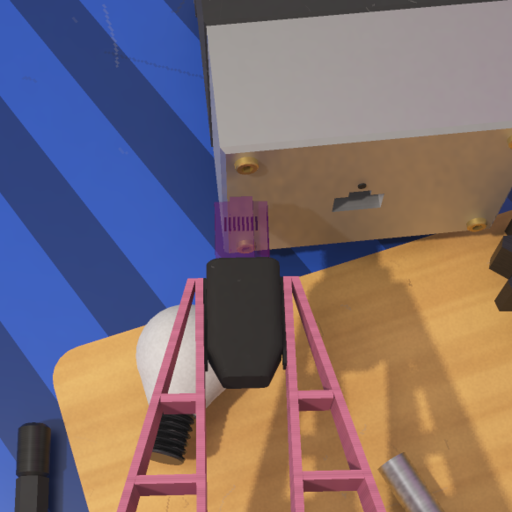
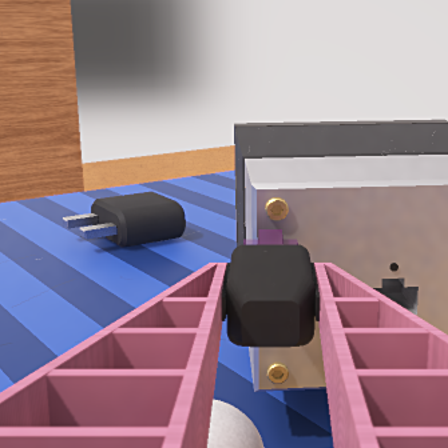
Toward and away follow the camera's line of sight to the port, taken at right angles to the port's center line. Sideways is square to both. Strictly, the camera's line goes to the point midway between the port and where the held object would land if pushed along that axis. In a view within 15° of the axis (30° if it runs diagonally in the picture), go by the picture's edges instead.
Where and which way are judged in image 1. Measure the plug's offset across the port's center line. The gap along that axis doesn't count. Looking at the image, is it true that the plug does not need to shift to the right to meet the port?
No
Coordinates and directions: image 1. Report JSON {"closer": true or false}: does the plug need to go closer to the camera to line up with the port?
{"closer": false}
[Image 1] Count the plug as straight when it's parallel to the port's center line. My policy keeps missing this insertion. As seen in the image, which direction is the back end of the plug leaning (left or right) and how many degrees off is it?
Left, 4 degrees
